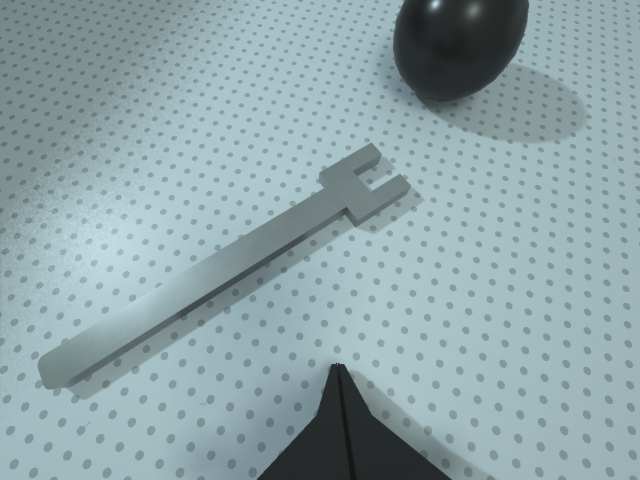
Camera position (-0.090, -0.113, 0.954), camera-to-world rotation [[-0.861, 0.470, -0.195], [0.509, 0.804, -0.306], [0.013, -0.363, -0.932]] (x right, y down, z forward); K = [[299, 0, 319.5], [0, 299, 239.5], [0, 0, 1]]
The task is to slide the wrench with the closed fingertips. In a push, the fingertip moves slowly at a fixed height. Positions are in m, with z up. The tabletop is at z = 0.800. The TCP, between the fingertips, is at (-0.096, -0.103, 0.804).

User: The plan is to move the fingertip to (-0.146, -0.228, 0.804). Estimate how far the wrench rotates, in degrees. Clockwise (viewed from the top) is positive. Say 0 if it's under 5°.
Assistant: -29

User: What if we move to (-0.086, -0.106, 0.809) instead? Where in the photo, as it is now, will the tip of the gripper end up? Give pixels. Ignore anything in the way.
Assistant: (317, 376)
